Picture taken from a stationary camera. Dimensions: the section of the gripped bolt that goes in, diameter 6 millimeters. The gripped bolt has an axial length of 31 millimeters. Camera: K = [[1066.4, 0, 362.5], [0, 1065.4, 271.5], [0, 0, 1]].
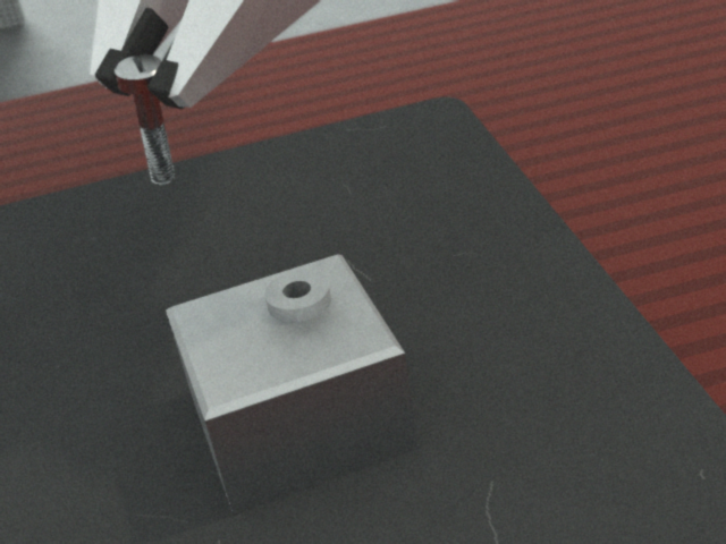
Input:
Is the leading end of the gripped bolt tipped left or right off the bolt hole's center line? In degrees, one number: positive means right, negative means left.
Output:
-3
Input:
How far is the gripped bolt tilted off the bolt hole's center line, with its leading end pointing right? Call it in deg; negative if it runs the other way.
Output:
-3
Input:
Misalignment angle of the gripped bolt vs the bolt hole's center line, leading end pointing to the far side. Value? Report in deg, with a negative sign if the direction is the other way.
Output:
4
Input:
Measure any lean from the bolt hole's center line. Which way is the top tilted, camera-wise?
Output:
Toward the camera.
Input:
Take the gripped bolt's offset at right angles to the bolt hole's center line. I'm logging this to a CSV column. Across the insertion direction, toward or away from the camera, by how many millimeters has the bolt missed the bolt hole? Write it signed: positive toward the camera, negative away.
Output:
-19
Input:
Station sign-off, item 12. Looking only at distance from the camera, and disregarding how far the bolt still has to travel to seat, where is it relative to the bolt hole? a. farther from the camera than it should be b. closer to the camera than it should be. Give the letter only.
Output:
a
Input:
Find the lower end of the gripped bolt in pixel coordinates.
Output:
(163, 178)
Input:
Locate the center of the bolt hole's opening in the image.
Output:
(296, 289)
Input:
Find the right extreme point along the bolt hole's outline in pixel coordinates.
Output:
(310, 286)
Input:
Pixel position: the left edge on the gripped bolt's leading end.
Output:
(151, 180)
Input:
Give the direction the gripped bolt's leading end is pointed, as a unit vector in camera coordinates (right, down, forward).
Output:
[0.06, 0.78, 0.63]
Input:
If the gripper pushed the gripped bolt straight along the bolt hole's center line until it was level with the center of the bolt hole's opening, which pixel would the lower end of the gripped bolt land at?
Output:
(189, 271)
